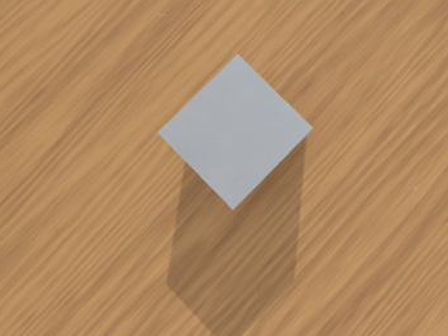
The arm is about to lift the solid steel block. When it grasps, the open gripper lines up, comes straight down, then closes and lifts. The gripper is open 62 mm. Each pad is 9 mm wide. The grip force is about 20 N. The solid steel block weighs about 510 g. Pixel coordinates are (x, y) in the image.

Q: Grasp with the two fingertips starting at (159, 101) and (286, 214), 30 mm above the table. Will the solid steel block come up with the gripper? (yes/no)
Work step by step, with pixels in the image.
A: Way in: clear.
The fingers overlap it by 21 mm from their tips.
Width at the pads: 34 mm
Once gripped, the pads press on it head-on.
Weight: about 510 g
Center of mass: (242, 134), 11 mm horizontally from the middle of where it's gripped
The pads can hold that.
Answer: yes
